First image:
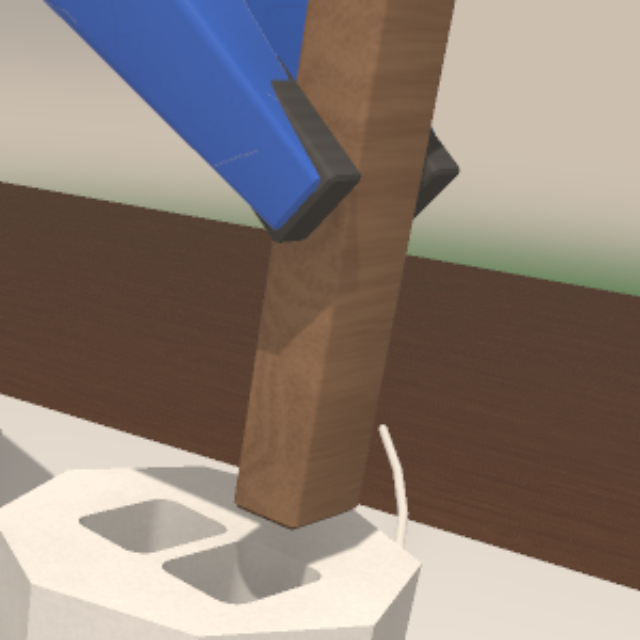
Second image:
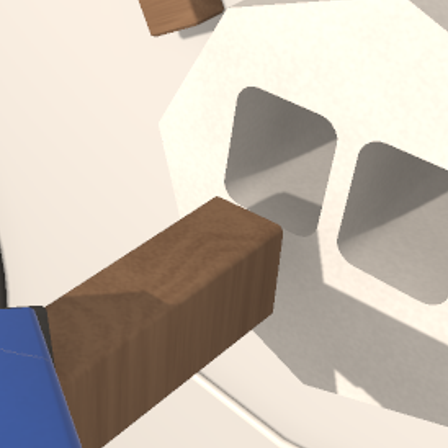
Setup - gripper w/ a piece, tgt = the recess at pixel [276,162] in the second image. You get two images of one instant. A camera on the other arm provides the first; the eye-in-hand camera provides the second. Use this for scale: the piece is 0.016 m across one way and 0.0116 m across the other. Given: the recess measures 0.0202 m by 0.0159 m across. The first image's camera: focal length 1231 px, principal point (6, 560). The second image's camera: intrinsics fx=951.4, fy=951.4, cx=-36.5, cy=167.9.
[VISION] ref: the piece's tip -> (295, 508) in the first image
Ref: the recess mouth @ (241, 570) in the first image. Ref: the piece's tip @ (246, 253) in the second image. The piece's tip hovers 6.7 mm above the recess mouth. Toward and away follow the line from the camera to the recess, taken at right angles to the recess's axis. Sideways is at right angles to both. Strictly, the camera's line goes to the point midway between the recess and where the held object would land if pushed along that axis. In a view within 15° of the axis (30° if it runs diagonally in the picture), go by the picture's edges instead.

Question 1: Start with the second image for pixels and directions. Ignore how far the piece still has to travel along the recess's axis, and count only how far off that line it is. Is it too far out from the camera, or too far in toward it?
Too far out from the camera, 9 mm.

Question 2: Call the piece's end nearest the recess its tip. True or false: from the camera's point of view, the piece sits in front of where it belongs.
False

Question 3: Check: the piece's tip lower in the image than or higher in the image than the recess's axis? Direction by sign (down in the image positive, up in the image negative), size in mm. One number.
8

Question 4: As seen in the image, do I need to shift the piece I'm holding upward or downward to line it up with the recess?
upward

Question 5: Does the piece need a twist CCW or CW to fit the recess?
It needs a 4° twist CW.
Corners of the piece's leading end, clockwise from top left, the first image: (237, 507), (298, 489), (352, 510), (291, 530)
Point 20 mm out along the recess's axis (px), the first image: (261, 439)
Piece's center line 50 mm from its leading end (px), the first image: (355, 157)
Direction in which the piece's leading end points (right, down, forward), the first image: [-0.06, 0.91, 0.42]
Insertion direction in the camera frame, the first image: [-0.06, 0.91, 0.42]
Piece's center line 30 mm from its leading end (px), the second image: (103, 356)
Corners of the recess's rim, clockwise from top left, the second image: (240, 79), (341, 123), (313, 244), (221, 195)
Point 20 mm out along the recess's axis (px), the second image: (186, 221)
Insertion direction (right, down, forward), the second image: [0.76, -0.39, 0.52]
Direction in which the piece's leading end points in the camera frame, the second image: [0.76, -0.39, 0.52]
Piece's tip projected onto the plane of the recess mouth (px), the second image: (274, 233)
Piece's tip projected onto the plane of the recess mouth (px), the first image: (288, 550)

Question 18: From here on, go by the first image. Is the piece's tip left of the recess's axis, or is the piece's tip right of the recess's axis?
Right
